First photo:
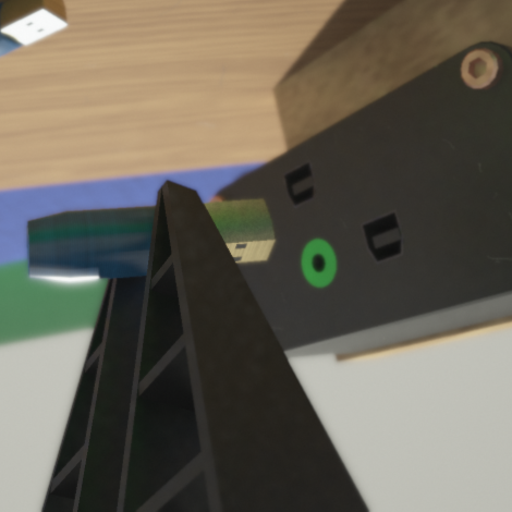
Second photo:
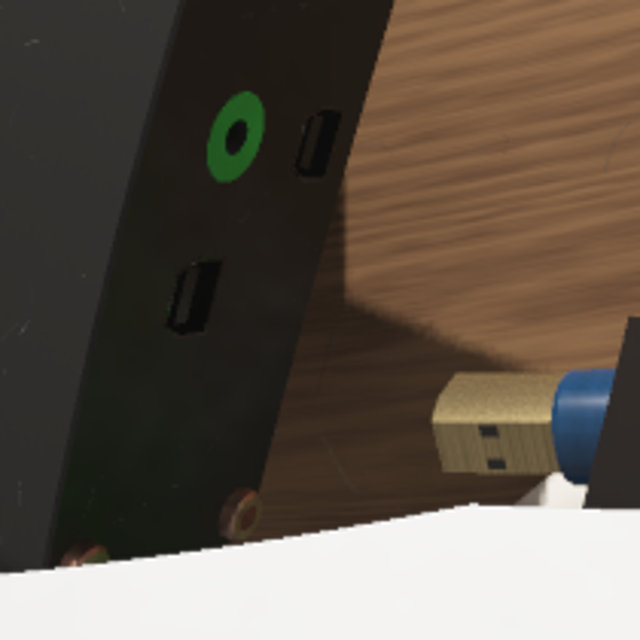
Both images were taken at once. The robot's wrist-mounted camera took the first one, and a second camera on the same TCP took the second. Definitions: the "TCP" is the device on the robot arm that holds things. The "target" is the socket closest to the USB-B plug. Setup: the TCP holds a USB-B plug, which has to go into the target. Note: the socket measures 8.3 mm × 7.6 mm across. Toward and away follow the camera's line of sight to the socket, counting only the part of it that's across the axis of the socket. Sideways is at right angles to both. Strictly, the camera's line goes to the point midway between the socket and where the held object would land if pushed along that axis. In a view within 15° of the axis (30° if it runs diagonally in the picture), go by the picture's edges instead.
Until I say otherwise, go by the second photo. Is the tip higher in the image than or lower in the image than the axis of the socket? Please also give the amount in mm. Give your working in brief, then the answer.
Tip at (448, 428), socket at (193, 298)
Gap along the axis ≈ 31.1 mm
Pushed straight in, it lands at (189, 312)
Its miss has a component of 14.9 px down in the image
Scale that way ≈ 9.38 px/mm
Offset = 14.9 / 9.38 = 1.6 mm
=> 1.6 mm lower
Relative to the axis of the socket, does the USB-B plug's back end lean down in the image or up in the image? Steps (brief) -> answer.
Tip at (448, 428)
10 mm back along its center line: (548, 428)
If it were straight, that would be at (544, 465)
The difference has a component of 36.7 px up in the image
At about 10.57 px/mm, that's 36.7 / 10.57 = 3.5 mm
Its back end leans asin(3.5 / 10) = 20° that way, so its tip points down in the image
=> Up
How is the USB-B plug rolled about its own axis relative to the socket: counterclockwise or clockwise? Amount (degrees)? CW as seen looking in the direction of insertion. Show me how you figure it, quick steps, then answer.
Across its tip, its midline runs from (440, 391) to (457, 463)
Matched to the socket, that would run from (445, 387) to (452, 468)
So it's rolled about 20° counterclockwise
=> 20 deg counterclockwise
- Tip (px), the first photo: (265, 231)
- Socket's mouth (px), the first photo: (383, 238)
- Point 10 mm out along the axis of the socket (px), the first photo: (347, 237)
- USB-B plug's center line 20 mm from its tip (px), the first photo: (146, 240)
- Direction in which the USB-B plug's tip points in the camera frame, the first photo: [0.97, -0.03, 0.24]
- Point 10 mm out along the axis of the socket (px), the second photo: (270, 333)
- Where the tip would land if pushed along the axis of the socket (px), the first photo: (390, 235)
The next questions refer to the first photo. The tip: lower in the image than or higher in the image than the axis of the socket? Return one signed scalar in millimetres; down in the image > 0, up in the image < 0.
-0.5
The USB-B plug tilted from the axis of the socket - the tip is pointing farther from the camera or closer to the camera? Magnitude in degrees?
20 deg closer
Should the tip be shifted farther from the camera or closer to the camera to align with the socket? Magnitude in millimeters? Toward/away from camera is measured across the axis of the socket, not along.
1.6 mm farther
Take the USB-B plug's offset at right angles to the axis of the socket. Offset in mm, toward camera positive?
1.6 mm
